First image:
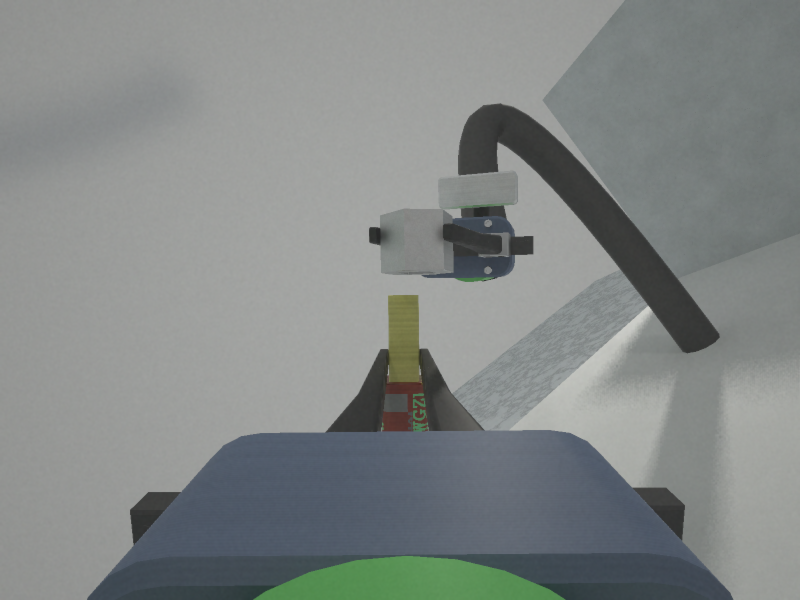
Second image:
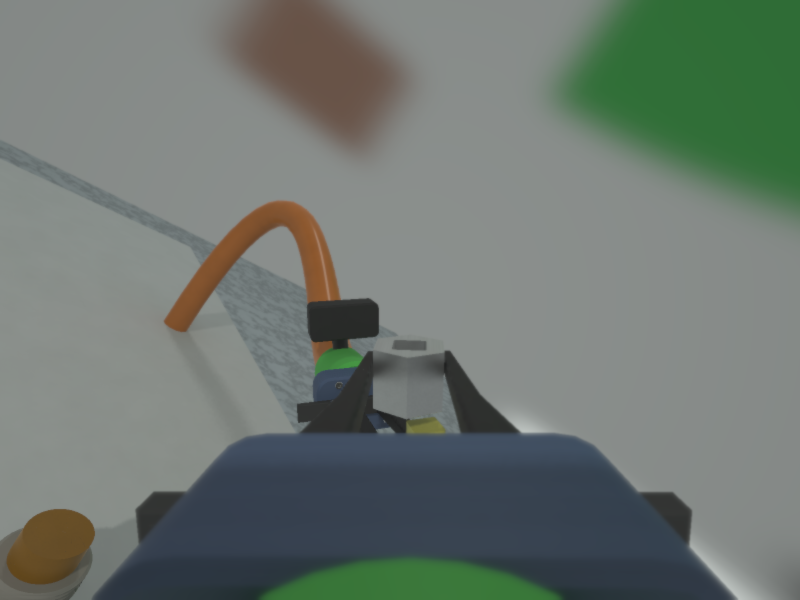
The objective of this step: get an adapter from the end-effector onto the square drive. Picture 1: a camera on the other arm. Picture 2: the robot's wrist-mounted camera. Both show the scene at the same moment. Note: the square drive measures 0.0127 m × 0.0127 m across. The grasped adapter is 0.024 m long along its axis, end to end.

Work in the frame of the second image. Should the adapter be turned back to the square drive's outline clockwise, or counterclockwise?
counterclockwise

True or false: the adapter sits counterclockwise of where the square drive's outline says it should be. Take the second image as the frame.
False.

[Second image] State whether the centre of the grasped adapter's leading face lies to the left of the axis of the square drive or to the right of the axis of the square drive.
left

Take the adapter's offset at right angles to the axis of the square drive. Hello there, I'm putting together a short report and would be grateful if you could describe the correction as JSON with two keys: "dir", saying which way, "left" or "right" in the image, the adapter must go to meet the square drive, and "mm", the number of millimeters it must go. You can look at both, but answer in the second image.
{"dir": "right", "mm": 7.1}

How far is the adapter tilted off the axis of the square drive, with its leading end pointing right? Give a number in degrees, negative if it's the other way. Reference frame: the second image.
-1

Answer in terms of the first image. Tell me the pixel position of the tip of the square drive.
[403, 295]

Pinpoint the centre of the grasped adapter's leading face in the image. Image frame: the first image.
[417, 272]

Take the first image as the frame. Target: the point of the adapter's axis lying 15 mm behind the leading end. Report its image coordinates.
[417, 237]

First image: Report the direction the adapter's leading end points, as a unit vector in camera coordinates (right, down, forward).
[0.02, 1.00, 0.00]

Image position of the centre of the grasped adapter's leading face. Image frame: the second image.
[408, 402]

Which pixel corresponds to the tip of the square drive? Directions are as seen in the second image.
[425, 425]

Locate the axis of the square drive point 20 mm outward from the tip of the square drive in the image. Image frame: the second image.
[426, 378]

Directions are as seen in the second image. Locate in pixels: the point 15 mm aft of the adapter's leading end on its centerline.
[409, 366]

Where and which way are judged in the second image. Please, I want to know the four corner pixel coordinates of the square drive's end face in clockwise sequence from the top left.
[405, 420], [434, 416], [446, 430], [415, 435]

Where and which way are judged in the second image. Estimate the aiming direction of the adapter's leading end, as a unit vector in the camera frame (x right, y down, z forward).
[-0.02, 0.98, 0.19]

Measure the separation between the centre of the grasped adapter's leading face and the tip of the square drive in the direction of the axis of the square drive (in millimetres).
9.2

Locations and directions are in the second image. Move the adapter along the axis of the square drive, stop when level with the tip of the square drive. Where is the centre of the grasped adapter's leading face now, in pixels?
[408, 423]

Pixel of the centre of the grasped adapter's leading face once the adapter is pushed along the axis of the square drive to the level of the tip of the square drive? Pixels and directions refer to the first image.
[418, 294]

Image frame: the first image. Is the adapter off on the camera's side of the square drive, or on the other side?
the camera's side

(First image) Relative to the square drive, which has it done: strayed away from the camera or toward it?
toward
